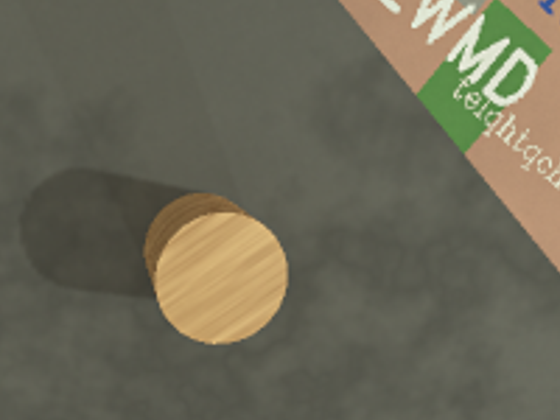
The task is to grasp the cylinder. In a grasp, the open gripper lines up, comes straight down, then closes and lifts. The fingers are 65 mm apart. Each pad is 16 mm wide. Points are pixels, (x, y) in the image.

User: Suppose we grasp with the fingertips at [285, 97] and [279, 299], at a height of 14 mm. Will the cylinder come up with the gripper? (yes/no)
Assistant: no
